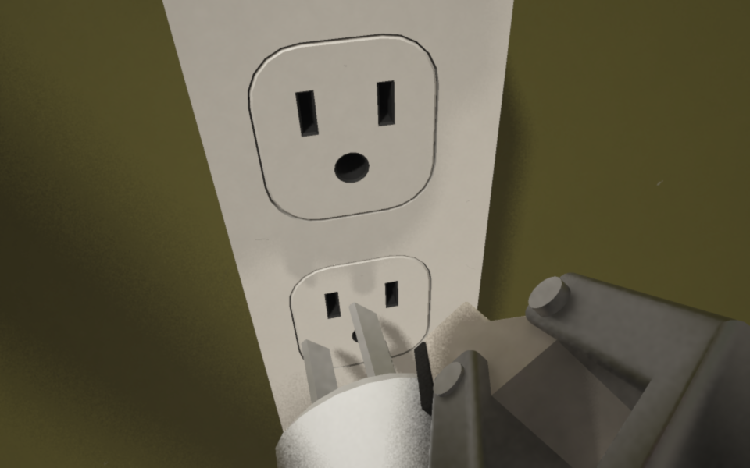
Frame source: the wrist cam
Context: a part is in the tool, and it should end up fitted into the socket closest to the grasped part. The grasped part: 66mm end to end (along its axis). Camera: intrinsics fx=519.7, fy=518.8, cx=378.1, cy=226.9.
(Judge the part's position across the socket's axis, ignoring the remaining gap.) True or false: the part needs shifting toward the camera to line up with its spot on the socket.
False
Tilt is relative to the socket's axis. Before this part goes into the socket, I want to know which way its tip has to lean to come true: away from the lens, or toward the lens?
Away from the lens
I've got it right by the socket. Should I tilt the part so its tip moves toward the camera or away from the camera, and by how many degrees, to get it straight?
Tip away from the camera, 5°
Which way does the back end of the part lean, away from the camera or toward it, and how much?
Away from the camera, 5 degrees.
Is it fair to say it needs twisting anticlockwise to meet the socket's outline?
No
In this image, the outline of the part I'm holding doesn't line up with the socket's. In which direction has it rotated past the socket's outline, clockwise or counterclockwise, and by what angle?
Counterclockwise, 40°.
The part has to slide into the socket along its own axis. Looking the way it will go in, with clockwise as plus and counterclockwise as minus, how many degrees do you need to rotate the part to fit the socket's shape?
+40°
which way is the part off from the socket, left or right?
left
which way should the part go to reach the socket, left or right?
right
